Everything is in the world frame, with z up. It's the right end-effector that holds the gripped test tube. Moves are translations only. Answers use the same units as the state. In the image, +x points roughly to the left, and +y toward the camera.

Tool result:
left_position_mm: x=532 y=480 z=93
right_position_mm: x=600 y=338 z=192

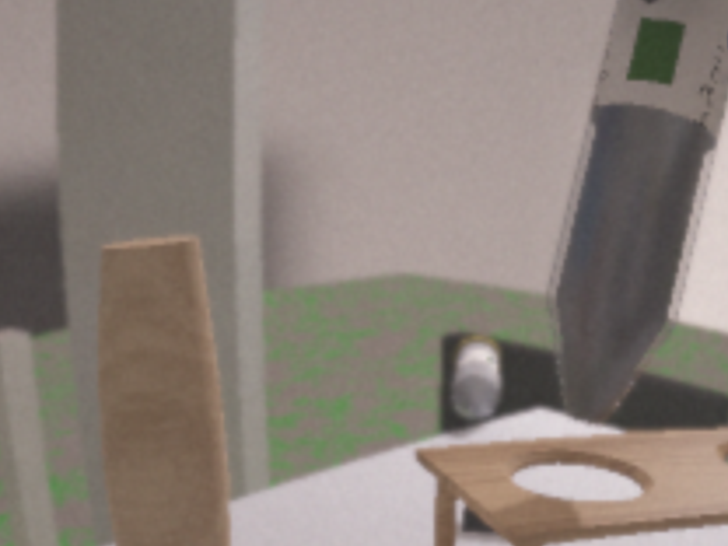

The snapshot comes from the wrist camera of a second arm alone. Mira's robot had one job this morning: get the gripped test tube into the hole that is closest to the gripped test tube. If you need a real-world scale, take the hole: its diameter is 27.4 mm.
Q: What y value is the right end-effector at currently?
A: 338 mm
